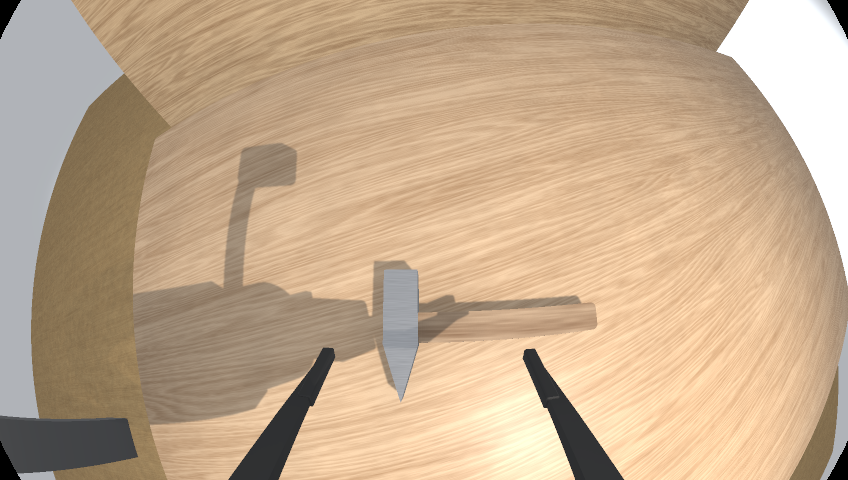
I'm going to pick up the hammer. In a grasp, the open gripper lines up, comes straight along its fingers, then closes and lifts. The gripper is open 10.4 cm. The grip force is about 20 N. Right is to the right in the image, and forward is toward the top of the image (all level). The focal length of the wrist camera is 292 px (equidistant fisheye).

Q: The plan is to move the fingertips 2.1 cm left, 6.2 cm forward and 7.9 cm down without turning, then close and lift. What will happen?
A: It's held firmly, and lifts cleanly.

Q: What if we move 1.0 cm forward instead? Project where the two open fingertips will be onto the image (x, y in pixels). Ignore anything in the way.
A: (335, 335) and (522, 336)

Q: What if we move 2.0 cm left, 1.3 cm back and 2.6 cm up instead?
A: (279, 374) and (499, 386)

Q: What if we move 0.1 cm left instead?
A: (333, 353) and (521, 354)
